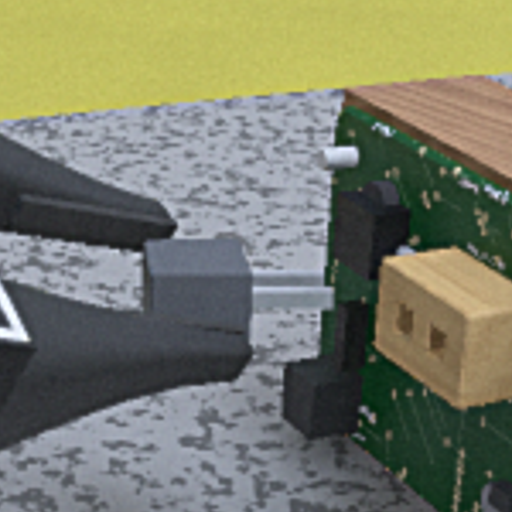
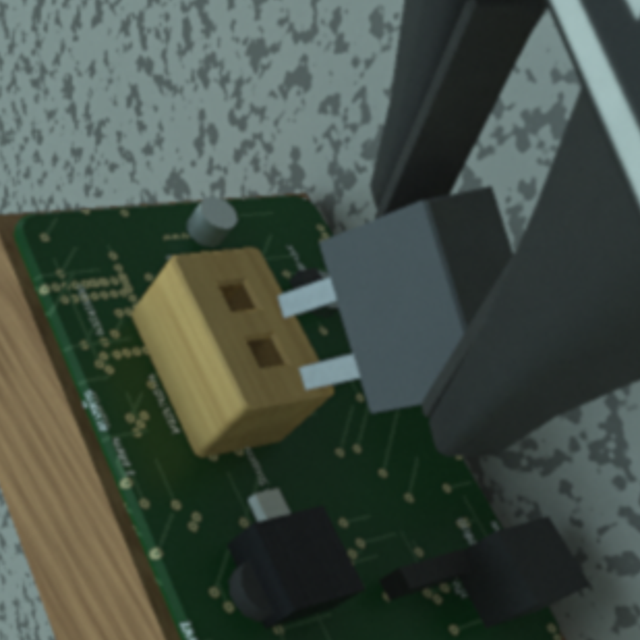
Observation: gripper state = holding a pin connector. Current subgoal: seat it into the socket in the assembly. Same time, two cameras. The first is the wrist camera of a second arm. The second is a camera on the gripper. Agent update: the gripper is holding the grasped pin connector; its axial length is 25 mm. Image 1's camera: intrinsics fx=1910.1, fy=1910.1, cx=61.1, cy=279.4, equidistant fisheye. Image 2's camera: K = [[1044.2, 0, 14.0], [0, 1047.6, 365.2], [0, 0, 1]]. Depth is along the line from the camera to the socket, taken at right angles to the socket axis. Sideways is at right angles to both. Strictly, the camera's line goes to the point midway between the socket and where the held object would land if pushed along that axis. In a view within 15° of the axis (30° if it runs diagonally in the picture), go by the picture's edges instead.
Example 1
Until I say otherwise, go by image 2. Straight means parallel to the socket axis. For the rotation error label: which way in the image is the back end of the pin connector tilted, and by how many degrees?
Right, 19°
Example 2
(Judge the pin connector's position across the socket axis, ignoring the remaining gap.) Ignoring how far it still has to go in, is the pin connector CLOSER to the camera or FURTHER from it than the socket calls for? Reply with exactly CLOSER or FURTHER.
CLOSER
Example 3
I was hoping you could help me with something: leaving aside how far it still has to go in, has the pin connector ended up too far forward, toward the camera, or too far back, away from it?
forward
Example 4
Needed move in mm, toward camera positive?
-8 mm
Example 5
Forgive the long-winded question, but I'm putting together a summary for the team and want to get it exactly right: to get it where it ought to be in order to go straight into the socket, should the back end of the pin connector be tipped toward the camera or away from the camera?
Away
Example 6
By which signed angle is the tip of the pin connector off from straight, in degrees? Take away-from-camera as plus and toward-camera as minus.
+11°
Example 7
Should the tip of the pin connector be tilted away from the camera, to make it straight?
No
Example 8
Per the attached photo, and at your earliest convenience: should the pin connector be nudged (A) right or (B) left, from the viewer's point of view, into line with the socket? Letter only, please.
B
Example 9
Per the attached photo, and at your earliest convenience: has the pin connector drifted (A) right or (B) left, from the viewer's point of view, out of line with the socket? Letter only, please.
A
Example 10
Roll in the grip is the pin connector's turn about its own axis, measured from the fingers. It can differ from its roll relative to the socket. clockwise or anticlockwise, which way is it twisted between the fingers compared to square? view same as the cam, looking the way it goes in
anticlockwise
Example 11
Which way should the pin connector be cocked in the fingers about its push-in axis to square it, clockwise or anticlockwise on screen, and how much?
clockwise, 28°
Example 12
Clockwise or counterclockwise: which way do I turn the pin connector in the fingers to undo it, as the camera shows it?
clockwise
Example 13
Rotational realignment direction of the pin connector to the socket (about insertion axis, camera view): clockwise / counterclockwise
clockwise
